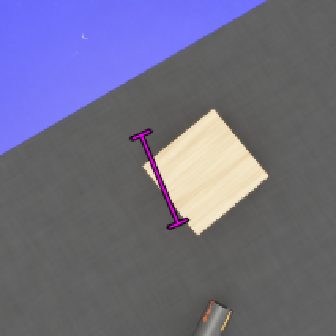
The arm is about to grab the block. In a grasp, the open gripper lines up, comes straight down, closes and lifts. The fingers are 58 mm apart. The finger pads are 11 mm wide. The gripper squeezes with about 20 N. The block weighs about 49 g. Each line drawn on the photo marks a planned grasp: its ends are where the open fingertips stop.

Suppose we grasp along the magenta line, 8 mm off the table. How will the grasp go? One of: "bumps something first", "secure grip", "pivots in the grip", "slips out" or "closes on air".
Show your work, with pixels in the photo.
Open fingertips: (141, 134) and (178, 223)
Way in: a finger hits the block at (185, 219).
Answer: bumps something first
